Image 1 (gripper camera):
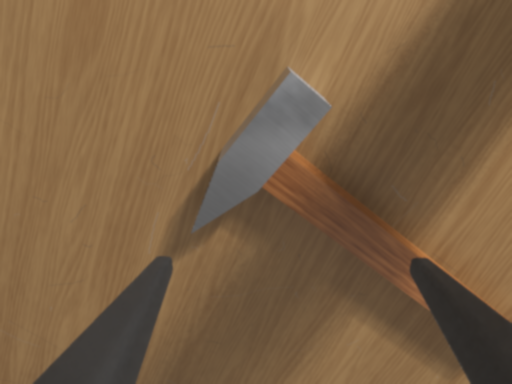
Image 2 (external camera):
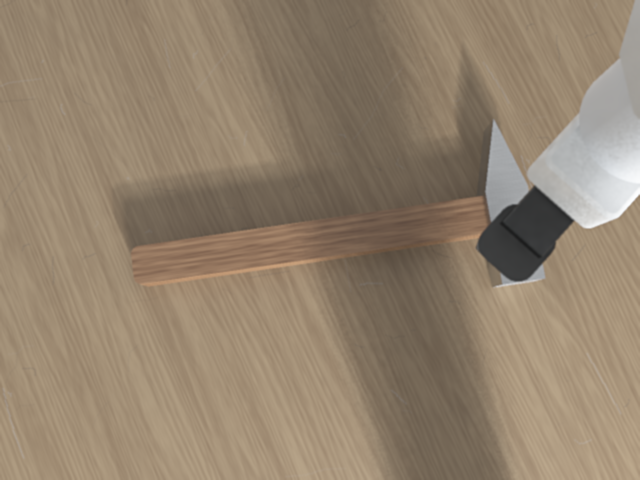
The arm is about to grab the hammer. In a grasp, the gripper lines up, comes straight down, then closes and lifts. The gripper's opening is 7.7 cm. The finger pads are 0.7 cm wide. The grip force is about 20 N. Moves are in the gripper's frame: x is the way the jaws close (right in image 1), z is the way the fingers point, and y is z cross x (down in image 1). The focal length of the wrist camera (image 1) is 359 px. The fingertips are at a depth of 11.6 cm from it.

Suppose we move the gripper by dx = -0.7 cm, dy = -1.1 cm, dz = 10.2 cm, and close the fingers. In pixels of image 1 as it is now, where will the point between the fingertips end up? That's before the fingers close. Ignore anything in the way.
(265, 141)

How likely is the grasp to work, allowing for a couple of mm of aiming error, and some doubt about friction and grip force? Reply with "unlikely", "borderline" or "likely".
borderline

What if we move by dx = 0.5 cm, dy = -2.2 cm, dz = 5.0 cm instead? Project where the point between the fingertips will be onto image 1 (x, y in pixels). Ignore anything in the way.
(295, 150)

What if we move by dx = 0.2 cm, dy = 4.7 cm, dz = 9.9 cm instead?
(279, 231)
